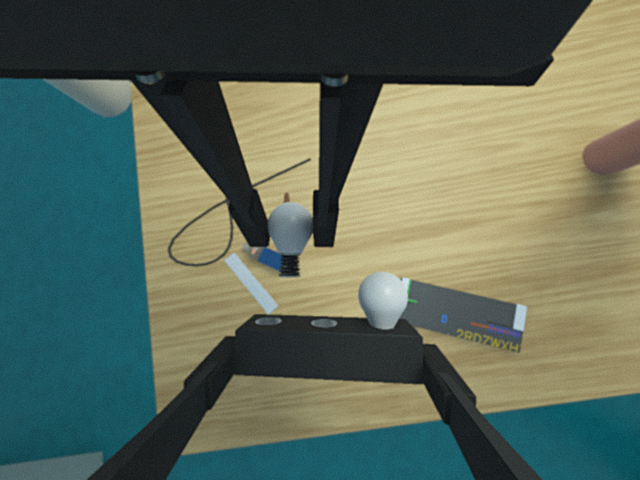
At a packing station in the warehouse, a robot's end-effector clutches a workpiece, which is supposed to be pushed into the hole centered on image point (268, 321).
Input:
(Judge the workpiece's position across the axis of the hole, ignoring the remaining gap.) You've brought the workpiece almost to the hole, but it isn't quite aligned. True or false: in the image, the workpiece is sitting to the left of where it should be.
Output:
False
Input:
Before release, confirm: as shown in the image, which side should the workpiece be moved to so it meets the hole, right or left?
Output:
Left
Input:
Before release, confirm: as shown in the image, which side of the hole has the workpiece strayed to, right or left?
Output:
Right
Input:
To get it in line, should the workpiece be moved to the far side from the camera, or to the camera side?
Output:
To the far side from the camera, 3 mm.
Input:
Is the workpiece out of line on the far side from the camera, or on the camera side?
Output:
On the camera side, 3 mm.
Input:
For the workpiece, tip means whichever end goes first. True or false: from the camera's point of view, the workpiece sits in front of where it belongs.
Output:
True
